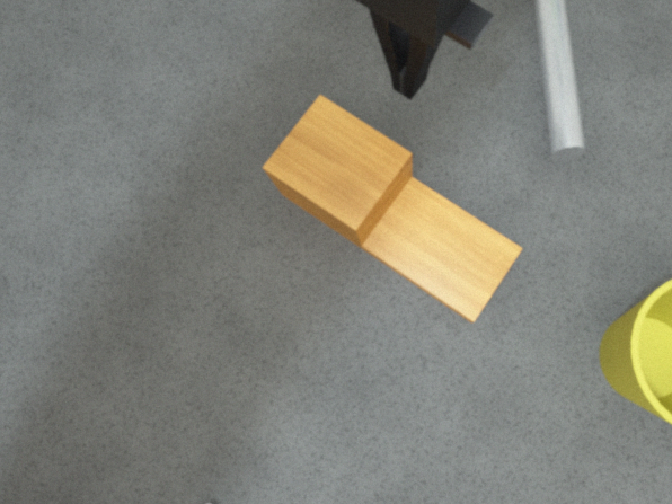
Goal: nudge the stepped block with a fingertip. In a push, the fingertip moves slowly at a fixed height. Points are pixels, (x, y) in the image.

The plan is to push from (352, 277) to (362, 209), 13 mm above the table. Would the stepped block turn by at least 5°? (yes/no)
no
